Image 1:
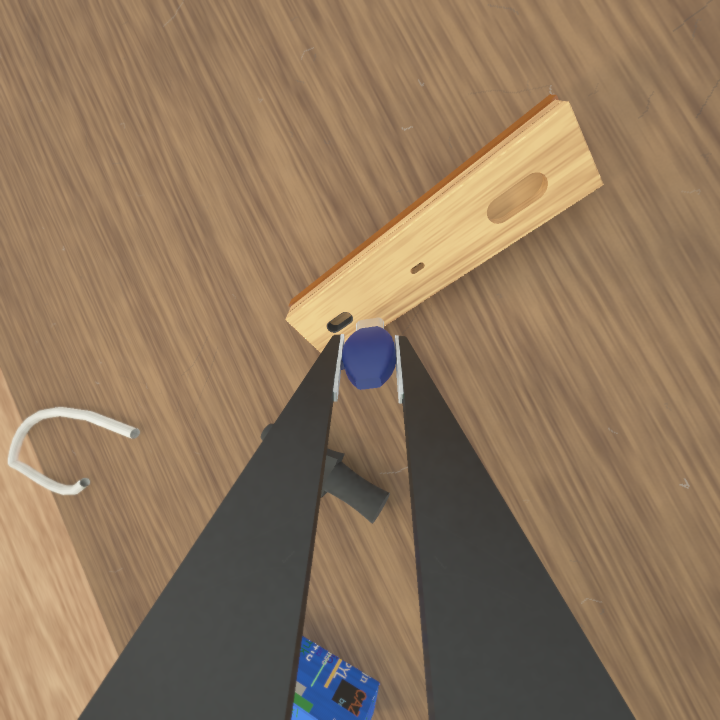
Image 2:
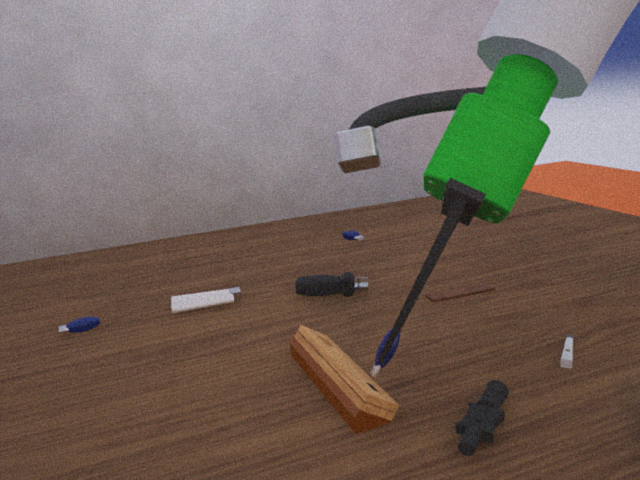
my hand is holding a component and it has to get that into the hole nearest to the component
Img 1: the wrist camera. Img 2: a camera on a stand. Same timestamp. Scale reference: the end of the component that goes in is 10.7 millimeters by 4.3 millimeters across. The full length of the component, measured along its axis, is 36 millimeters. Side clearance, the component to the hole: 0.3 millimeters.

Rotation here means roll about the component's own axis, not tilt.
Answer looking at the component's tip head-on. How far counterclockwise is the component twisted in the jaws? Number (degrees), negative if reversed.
-11

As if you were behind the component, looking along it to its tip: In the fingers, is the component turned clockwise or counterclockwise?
counterclockwise
